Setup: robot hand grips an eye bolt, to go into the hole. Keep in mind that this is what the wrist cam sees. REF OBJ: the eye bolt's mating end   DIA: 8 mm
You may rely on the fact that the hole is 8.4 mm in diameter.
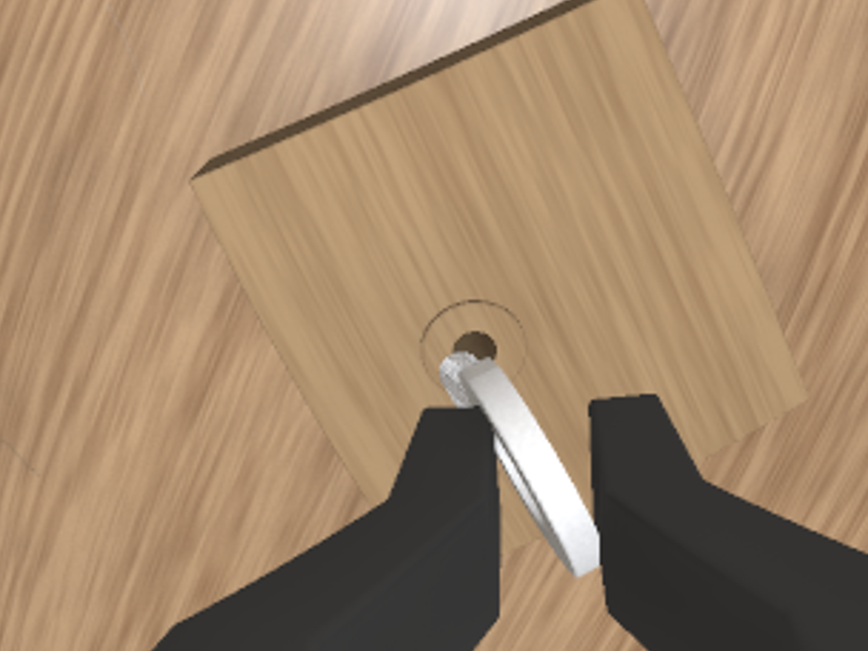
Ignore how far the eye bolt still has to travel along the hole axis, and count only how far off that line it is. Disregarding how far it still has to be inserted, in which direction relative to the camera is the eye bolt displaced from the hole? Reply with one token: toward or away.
away
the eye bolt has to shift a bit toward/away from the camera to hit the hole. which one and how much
toward, 2 mm
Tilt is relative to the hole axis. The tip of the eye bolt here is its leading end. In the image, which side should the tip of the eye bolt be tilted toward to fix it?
Right
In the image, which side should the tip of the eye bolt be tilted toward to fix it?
Right
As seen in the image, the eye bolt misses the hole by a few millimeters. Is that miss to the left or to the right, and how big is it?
To the left, 4 mm
